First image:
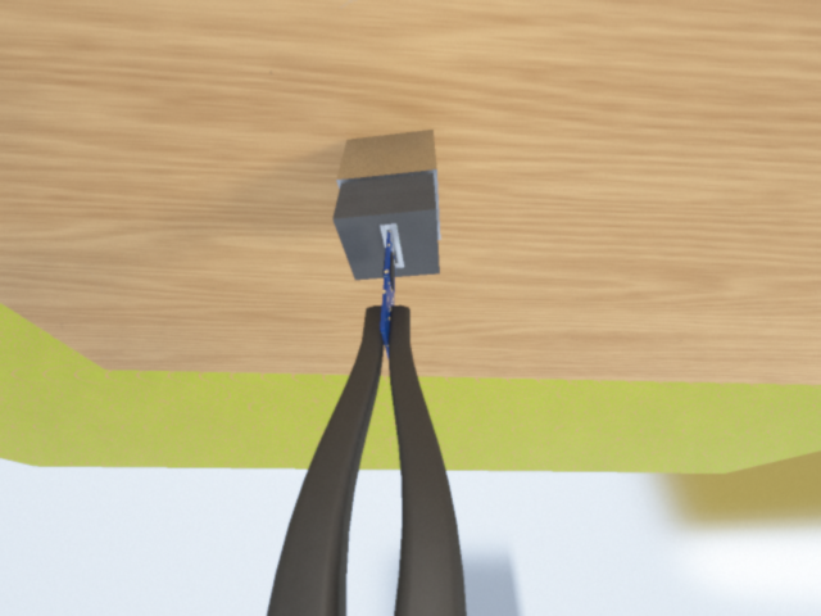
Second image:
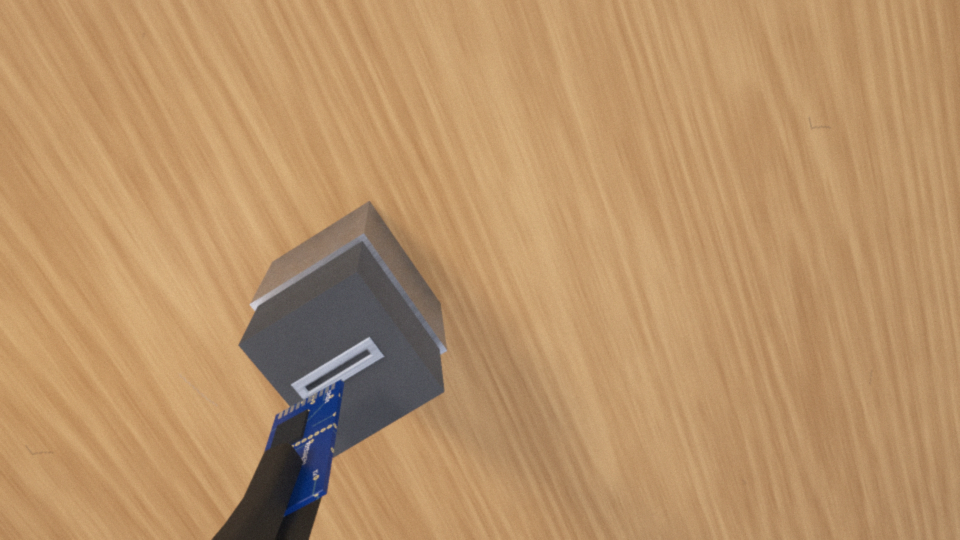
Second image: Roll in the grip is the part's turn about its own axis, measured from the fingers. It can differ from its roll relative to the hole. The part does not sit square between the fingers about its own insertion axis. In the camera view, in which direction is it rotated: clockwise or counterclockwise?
Counterclockwise
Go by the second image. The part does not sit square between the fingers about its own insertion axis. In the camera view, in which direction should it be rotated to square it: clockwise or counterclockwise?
Clockwise
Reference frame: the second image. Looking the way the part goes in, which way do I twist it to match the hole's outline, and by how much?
Counterclockwise, 3°
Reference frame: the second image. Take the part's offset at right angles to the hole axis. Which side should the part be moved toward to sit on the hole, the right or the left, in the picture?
right
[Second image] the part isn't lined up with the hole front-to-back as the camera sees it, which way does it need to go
forward, toward the camera
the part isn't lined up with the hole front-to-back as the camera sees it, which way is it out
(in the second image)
back, away from the camera
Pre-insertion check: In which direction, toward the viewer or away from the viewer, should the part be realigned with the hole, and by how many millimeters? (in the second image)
Toward the viewer, 4.8 mm
